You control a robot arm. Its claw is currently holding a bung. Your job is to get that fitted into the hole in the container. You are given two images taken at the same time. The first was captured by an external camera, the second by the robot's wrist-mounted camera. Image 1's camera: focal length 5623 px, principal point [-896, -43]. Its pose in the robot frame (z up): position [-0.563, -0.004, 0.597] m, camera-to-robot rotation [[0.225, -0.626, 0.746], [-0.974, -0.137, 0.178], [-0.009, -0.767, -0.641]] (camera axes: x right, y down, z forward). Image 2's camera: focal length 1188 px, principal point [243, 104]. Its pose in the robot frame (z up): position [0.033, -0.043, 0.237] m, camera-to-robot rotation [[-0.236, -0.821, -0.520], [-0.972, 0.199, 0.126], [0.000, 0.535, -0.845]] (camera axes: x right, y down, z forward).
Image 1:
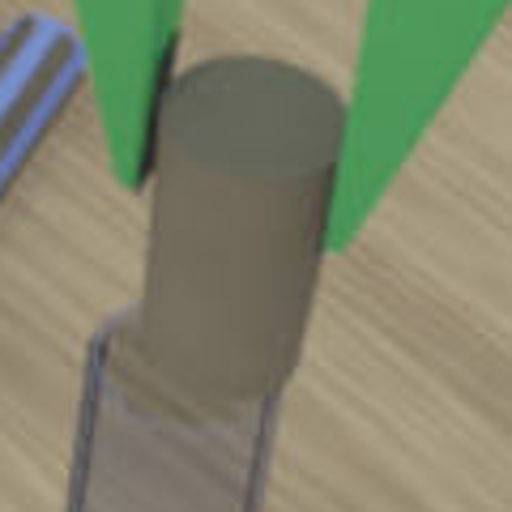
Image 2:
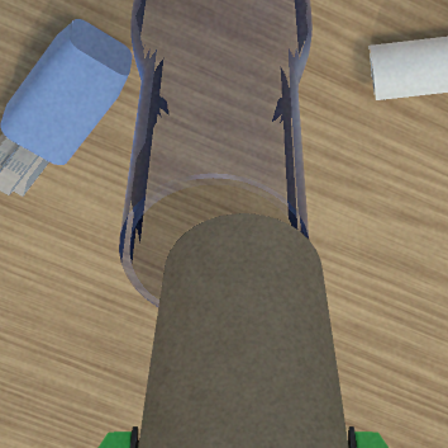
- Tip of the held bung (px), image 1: [219, 345]
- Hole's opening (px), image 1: [186, 363]
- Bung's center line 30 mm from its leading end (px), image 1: [249, 159]
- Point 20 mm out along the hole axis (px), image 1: [205, 241]
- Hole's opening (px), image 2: [214, 253]
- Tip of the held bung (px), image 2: [243, 276]
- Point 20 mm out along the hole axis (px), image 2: [210, 370]
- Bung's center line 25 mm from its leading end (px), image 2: [243, 437]
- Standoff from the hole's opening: 4.5 mm
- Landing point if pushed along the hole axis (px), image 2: [243, 252]
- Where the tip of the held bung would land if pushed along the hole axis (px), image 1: [214, 371]
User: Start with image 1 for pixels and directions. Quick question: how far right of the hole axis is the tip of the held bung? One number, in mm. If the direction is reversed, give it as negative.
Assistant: 3.5
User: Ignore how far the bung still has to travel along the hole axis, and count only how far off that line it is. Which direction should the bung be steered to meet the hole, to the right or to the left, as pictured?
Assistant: It should be steered to the left.
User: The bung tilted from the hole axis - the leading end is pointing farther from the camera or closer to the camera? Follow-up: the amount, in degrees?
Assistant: 0.0 deg
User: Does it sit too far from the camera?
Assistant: No.
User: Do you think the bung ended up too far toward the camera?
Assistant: Yes
